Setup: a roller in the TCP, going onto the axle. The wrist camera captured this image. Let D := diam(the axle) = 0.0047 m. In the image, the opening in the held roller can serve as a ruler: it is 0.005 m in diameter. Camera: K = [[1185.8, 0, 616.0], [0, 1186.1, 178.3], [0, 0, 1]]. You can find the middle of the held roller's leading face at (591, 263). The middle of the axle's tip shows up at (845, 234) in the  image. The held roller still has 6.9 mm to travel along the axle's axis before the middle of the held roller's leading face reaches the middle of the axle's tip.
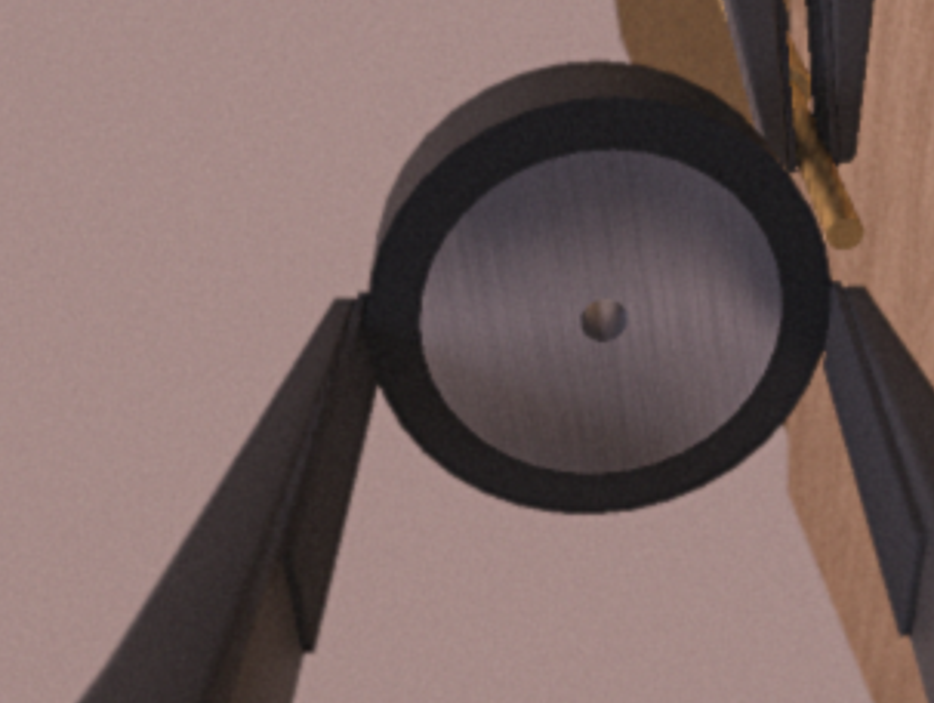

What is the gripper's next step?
Tilt the roller's rear end 5° left and 9° to the far side, pivoting on its leading end. Shift the roller 30 mm right and 10 mm to the far side. Then push it straight on.
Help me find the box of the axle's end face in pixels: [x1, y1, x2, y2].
[826, 218, 864, 250]
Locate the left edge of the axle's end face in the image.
(826, 239)
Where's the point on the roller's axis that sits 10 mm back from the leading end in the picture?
(600, 304)
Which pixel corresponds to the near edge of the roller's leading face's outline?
(526, 69)
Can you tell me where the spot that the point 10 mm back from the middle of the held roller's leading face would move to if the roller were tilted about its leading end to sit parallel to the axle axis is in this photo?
(596, 317)
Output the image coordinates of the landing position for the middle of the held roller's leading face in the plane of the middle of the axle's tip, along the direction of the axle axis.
(587, 230)
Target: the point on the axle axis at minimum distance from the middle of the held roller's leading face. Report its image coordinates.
(859, 267)
